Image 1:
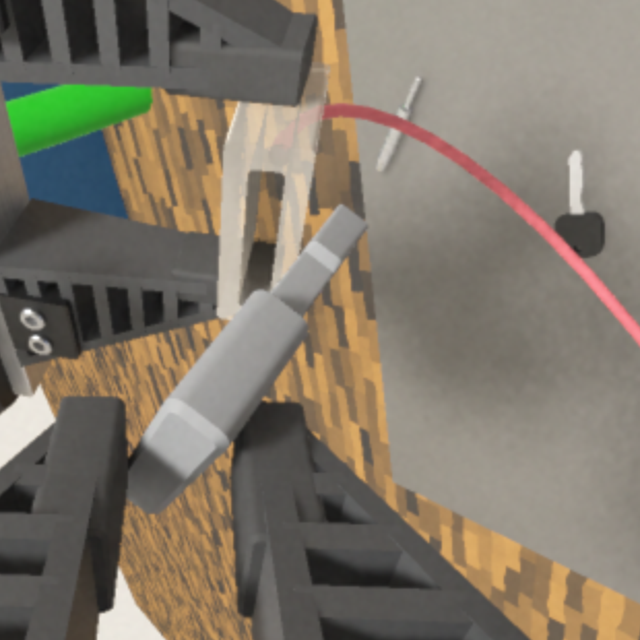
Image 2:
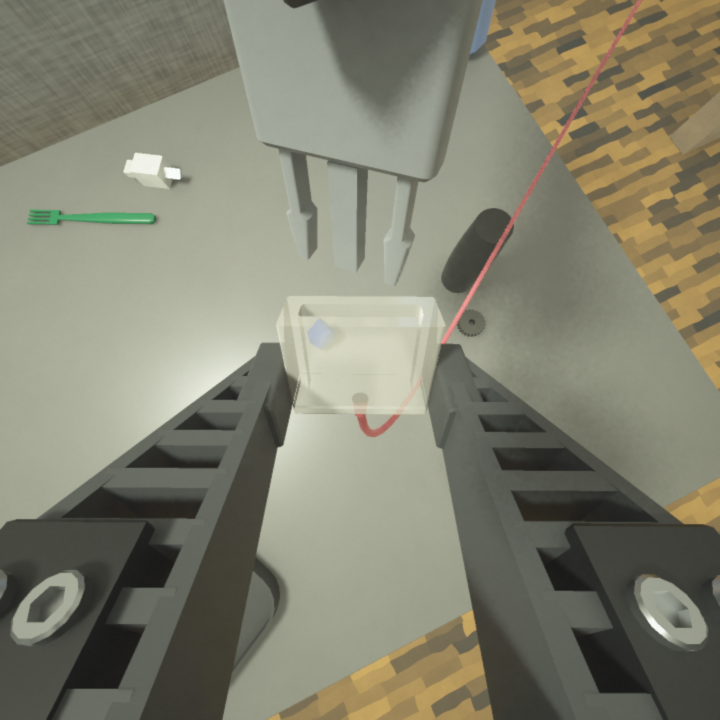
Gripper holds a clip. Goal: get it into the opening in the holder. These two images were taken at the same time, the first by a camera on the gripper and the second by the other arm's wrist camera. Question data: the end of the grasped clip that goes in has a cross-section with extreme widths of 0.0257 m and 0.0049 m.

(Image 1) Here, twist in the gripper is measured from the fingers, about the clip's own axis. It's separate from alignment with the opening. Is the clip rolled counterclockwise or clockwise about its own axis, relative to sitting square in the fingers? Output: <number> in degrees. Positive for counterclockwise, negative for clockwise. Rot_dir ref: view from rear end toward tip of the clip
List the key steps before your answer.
Across its tip, its midline runs from [300, 257] to [326, 277]
Square in the fingers, that would run from [298, 261] to [328, 273]
So it's rolled about 19° clockwise
So: -19
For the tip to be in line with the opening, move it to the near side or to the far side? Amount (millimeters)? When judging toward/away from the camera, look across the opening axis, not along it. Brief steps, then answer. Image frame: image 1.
Image 1: tip at [313, 267], opening at [259, 246]
Image 2: tip at [349, 264], opening at [360, 310]
Let g be the gap along the axis, d the offset away from image 1's camera, and s the offset to the right in image 1
s ≈ 8.8 mm
In image 1 it looks 1.4 mm out along the axis: 0.61 g + 0.79 d - 0.05 s = 1.4
In image 2 it looks 10.1 mm out along the axis: 0.87 g - 0.02 d + 0.49 s = 10.1
Solving: g = 6.6 mm, d = -2.8 mm
So: 2.8 mm to the far side
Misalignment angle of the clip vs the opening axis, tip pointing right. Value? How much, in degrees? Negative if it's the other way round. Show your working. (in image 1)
Tip at [313, 267]
30 mm back along its center line: [210, 403]
If it were straight, that would be at [290, 425]
The difference has a component of 82.8 px left
At about 8.07 px/mm, that's 82.8 / 8.07 = 10.3 mm
Its rear end leans asin(10.3 / 30) = 20° that way, so its tip points right
So: +20
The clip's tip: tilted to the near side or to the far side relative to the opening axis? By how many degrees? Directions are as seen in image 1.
2° to the near side
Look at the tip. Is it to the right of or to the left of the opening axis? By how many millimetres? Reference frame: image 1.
8.8 mm right
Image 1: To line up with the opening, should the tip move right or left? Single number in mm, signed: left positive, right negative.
+8.8
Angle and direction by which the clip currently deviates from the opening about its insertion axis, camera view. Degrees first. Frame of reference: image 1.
22° clockwise
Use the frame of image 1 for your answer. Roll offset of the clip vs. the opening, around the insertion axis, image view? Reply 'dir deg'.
cw 22
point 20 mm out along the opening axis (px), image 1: [239, 334]
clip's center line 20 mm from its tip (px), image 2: [348, 168]
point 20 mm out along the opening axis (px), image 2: [361, 207]
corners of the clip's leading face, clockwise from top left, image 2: [308, 243], [402, 271], [395, 286], [298, 257]
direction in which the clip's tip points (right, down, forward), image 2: [-0.02, 0.51, 0.86]
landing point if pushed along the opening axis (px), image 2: [350, 291]
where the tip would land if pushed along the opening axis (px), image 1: [317, 239]
